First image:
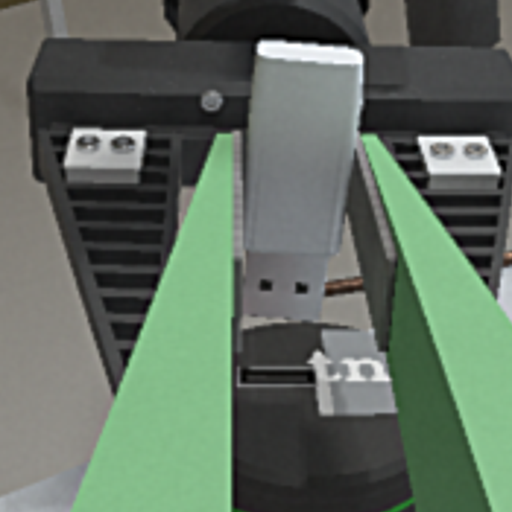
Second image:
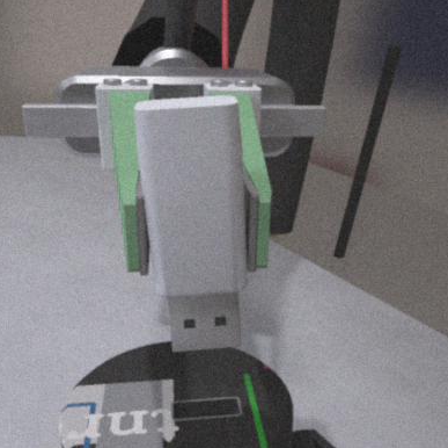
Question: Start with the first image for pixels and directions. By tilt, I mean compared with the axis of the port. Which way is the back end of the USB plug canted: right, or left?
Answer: It's canted right.
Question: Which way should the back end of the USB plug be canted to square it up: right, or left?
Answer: It should be canted left.
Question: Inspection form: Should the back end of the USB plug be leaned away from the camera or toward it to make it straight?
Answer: The back end should be leaned 2° toward the camera.
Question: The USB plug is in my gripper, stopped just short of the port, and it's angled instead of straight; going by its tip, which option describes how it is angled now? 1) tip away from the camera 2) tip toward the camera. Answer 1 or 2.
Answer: 2
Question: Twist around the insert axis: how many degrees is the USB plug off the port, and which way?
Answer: 3°, clockwise
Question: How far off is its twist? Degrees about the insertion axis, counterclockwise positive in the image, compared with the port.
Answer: -3
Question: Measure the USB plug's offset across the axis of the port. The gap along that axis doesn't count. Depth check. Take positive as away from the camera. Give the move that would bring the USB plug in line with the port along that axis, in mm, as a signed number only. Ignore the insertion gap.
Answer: +1.6
